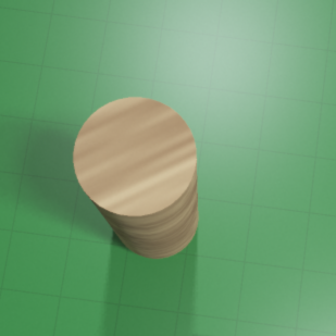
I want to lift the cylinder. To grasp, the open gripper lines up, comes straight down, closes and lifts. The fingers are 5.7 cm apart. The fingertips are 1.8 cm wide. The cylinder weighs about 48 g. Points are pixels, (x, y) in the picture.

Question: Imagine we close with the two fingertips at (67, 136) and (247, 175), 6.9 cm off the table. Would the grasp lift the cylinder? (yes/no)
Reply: yes
